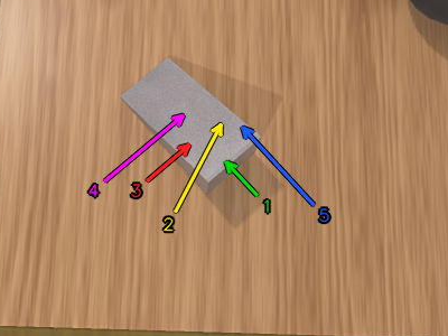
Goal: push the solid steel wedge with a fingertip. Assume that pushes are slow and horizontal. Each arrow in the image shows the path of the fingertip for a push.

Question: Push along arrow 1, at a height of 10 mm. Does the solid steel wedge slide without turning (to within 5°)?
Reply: Yes
